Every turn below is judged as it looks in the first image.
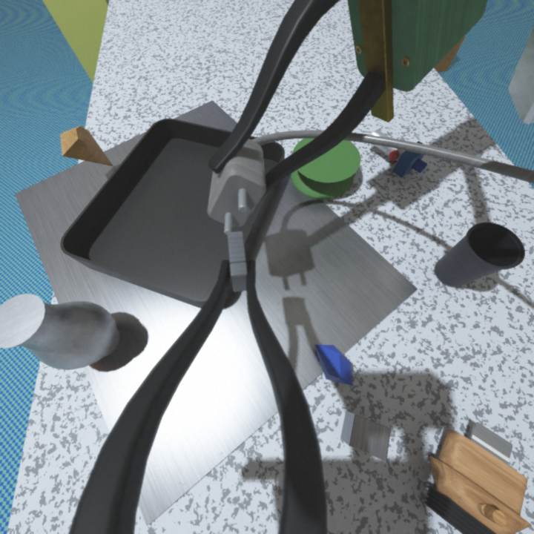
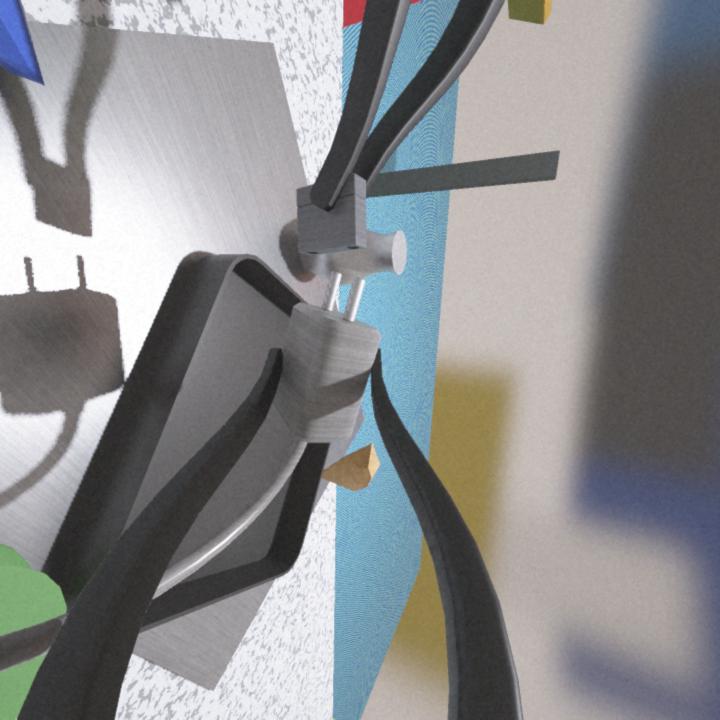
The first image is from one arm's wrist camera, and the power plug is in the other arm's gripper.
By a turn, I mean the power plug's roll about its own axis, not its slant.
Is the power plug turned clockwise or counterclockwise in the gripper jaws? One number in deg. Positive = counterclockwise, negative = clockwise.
30.8
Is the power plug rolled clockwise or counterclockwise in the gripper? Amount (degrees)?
30.8° counterclockwise
